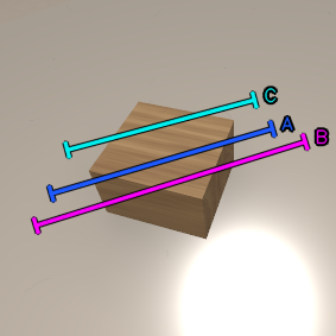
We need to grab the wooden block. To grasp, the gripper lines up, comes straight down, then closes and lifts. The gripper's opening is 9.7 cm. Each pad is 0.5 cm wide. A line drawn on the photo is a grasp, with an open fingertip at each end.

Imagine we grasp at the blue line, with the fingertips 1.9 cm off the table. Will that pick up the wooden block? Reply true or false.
true
